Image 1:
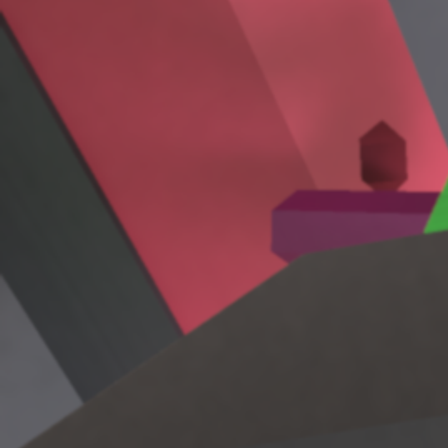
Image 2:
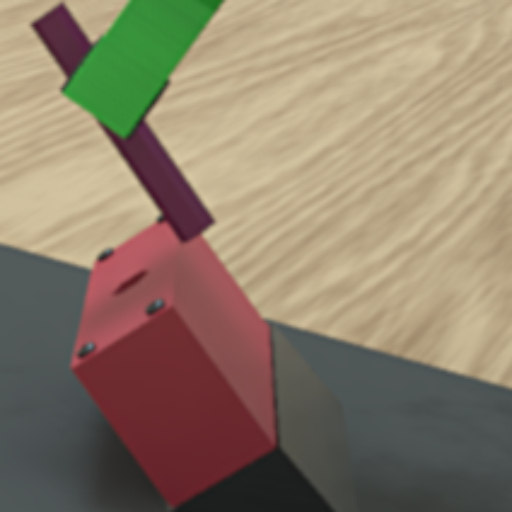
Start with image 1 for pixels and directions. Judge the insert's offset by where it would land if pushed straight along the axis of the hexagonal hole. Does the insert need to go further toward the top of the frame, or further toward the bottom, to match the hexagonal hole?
Further toward the top
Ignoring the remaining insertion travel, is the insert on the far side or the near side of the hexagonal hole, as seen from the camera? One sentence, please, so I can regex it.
It is on the near side.
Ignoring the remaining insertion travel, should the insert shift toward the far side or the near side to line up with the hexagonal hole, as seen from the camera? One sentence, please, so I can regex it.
It should shift toward the far side.
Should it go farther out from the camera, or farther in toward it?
Farther out from the camera, 24.2 mm.
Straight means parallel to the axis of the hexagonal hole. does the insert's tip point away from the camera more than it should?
no
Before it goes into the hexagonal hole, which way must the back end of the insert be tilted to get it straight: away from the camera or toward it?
The back end must be tilted 2° toward the camera.
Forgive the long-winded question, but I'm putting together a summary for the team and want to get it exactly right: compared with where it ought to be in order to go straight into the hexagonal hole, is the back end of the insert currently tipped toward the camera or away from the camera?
Away
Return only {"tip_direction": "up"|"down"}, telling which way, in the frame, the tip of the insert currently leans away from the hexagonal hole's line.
{"tip_direction": "up"}
